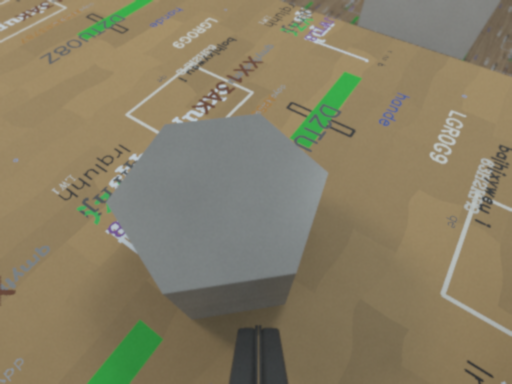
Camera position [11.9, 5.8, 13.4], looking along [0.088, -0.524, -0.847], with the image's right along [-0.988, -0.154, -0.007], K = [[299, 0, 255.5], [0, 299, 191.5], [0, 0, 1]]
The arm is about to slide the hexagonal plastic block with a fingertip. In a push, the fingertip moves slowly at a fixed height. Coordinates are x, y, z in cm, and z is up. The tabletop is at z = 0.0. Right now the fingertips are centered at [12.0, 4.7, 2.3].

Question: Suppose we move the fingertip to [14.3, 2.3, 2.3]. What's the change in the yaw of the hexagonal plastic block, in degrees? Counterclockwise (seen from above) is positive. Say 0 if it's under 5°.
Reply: -14
